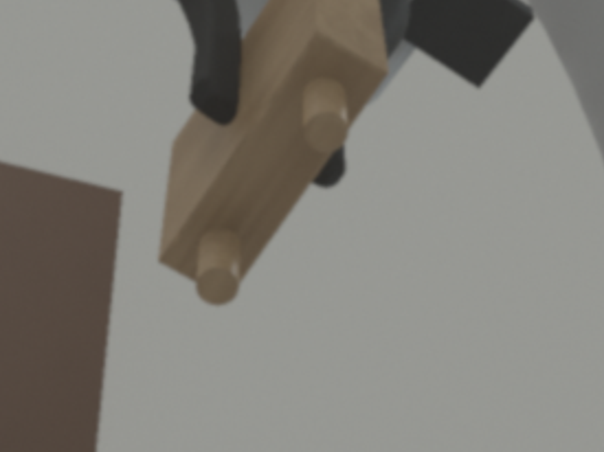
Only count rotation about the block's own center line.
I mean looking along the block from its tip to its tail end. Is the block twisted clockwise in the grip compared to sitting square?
No
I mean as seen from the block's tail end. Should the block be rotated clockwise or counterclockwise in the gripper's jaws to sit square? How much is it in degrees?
2° counterclockwise
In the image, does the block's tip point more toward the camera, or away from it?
Toward
